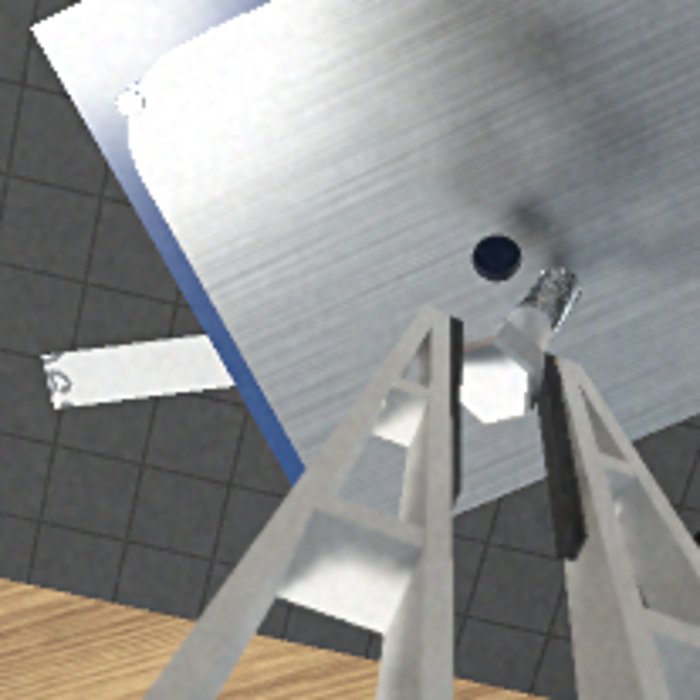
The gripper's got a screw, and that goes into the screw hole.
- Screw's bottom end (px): (561, 286)
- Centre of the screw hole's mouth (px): (496, 258)
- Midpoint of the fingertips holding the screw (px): (497, 345)
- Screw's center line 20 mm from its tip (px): (529, 329)
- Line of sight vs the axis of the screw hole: 23°
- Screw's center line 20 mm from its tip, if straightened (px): (572, 338)
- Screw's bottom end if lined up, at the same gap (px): (498, 274)
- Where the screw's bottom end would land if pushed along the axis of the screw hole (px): (557, 269)

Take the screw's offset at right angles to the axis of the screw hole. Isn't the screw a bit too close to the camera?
No

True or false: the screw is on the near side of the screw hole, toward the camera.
False

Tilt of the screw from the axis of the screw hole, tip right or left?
Right

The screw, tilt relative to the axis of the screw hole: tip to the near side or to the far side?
Far side
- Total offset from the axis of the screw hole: 12 mm
